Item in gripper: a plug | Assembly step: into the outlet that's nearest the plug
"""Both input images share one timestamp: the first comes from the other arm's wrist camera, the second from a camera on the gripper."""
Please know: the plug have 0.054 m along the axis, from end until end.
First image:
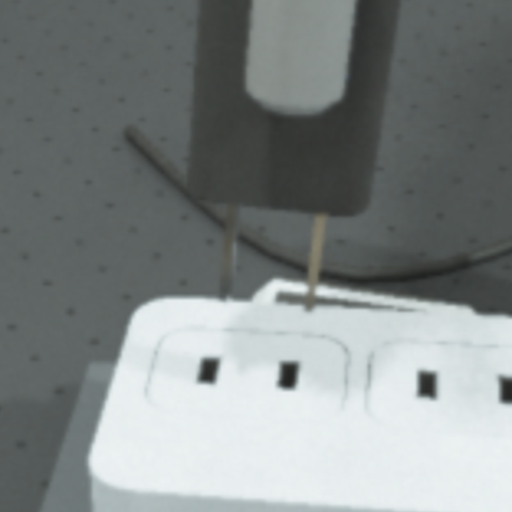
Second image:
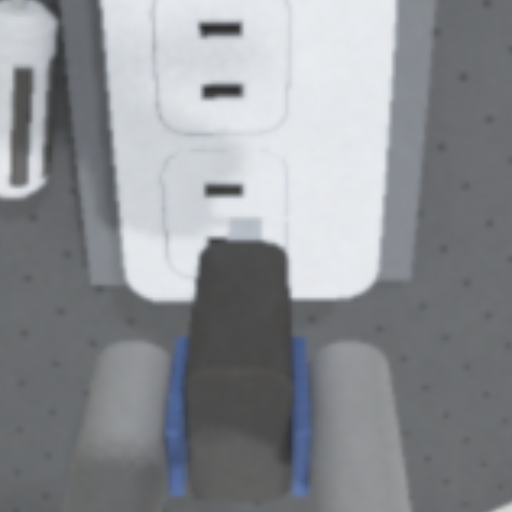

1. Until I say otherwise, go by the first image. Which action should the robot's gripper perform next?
Swing the plug's tail end 4 degrees to the left, pivoting on its tip. Shift the plug 3 mm to the left and 4 mm further from the camera. Then push it straight in.
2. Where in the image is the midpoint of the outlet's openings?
(248, 372)
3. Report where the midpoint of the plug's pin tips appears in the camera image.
(267, 298)
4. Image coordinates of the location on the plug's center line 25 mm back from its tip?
(284, 140)
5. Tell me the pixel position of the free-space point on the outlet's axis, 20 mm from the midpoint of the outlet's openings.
(250, 261)
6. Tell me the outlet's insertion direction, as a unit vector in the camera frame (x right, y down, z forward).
[0.02, 0.76, 0.65]
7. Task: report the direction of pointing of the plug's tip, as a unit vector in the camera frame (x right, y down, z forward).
[-0.05, 0.77, 0.64]
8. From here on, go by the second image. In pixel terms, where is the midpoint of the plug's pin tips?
(246, 249)
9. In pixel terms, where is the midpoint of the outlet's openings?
(225, 217)
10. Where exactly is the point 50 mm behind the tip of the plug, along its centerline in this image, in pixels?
(239, 423)
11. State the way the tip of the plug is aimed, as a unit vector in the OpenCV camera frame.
[0.00, -0.51, 0.86]
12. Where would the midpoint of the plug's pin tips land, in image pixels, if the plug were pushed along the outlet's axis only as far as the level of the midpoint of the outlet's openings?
(245, 204)
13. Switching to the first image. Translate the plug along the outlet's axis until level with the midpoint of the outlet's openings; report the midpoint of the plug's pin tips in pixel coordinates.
(264, 388)
